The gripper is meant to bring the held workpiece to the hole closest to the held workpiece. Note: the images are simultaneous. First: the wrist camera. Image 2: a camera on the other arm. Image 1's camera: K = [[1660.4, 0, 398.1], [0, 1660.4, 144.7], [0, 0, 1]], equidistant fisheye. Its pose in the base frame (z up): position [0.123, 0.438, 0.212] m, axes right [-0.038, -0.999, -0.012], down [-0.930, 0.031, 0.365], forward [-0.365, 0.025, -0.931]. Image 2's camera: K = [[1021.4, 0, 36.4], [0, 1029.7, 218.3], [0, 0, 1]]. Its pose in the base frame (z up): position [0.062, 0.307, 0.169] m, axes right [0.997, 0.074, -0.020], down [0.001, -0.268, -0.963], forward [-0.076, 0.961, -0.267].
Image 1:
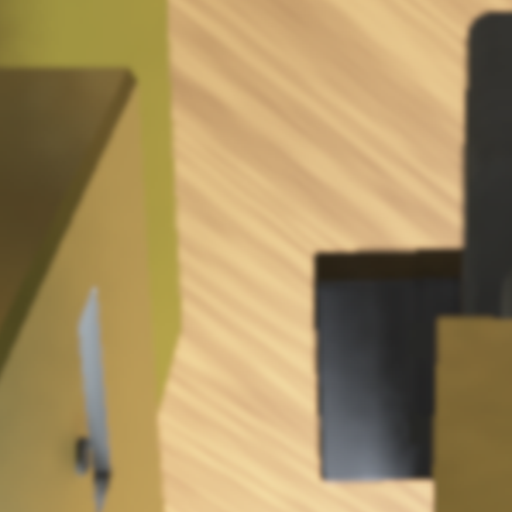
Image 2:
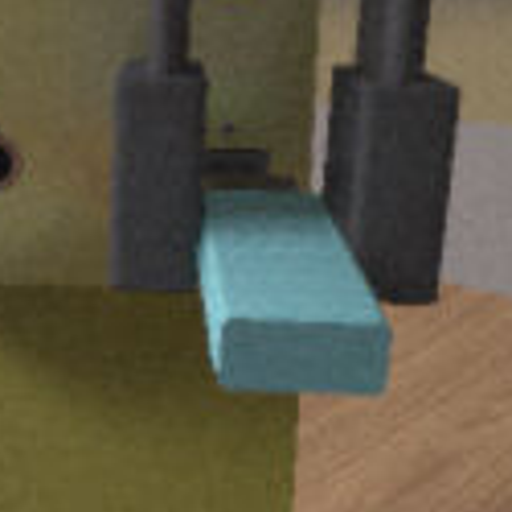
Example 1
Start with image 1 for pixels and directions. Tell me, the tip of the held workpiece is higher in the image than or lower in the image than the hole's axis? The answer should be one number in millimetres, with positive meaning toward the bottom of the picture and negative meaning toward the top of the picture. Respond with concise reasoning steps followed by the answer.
Leading end at (315, 368), hole at (96, 405)
Gap along the axis ≈ 12.0 mm
Pushed straight in, it lands at (95, 363)
Its miss has a component of 41.2 px toward the top of the picture
Scale that way ≈ 18.41 px/mm
Offset = 41.2 / 18.41 = 2.2 mm
So: -2.2

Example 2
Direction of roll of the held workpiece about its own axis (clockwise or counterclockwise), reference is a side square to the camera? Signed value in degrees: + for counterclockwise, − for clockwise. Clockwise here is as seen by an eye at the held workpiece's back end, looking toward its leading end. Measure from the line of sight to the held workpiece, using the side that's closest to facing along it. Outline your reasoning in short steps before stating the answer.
Across its leading end, its midline runs from (312, 266) to (319, 464)
Square to the camera, that would run from (312, 256) to (319, 480)
So it's rolled about 27° counterclockwise
So: 27

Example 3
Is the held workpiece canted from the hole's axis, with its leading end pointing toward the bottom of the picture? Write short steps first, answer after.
Leading end at (315, 368)
10 mm back along its center line: (502, 362)
If it were straight, that would be at (503, 370)
The difference has a component of 8.0 px toward the top of the picture
At about 18.62 px/mm, that's 8.0 / 18.62 = 0.4 mm
Its back end leans asin(0.4 / 10) = 2° that way, so its leading end points toward the bottom of the picture
So: Yes
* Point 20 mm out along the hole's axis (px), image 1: (465, 412)
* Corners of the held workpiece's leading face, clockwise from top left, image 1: (312, 249), (319, 444), (319, 486), (311, 284)
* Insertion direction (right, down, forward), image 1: [-1.00, -0.01, 0.01]
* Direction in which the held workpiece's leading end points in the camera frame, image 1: [-1.00, 0.03, -0.03]
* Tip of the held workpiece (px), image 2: (247, 189)
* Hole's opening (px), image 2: (227, 164)
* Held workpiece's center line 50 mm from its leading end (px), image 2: (301, 349)
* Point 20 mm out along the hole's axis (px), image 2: (236, 197)
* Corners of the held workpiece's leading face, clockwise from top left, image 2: (204, 171), (293, 174), (290, 206), (202, 203)
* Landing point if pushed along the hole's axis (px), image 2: (241, 169)

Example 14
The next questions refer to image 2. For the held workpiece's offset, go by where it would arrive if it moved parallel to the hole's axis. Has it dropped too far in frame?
Yes

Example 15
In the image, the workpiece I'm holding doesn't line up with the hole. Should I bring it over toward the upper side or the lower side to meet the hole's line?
upper
